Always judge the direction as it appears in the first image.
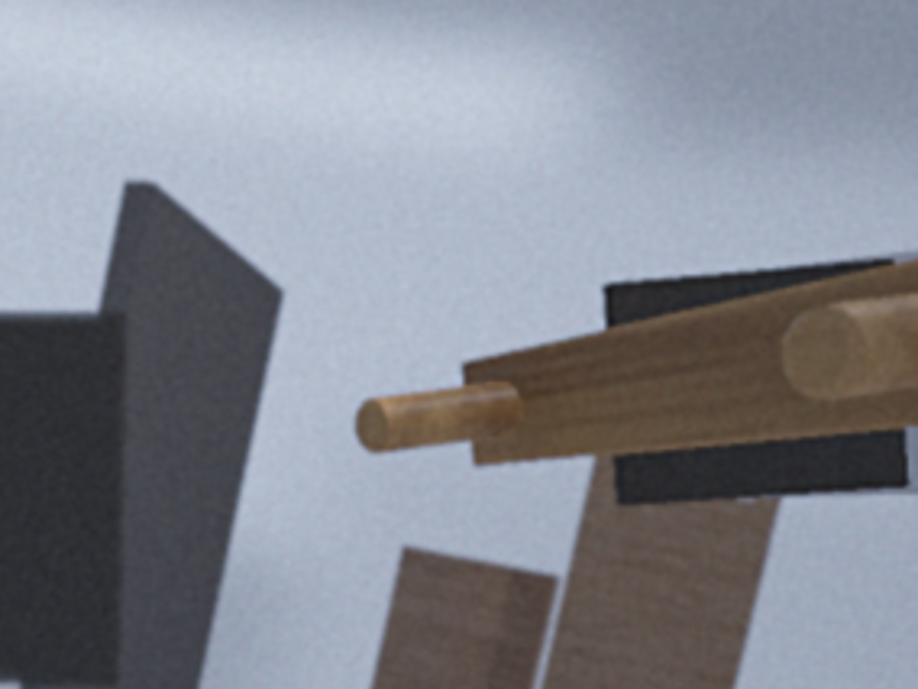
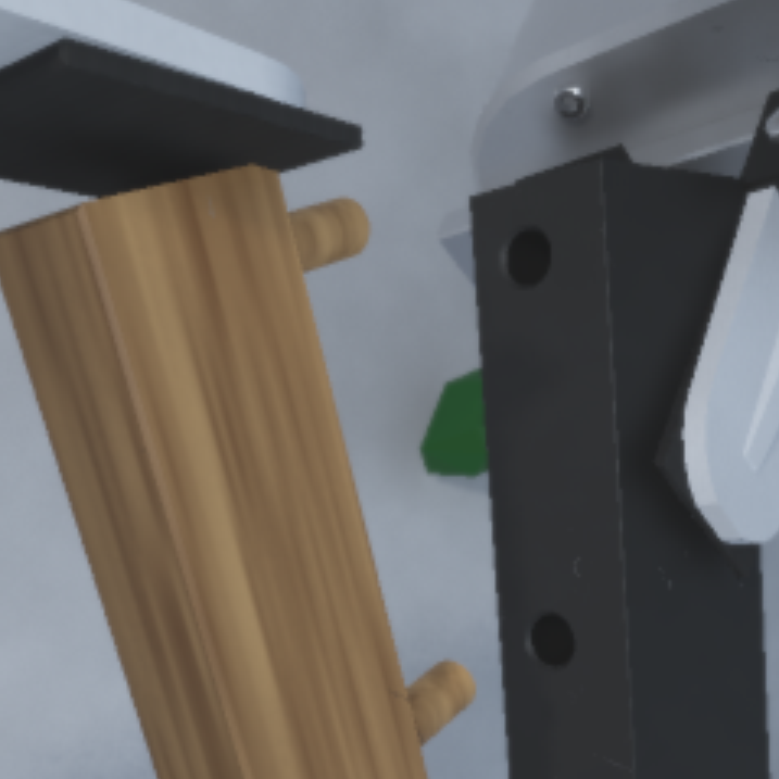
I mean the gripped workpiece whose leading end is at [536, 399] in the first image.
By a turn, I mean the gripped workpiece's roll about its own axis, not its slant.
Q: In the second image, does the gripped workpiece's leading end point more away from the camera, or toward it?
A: away
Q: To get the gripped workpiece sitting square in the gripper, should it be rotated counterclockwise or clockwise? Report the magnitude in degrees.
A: counterclockwise, 2°
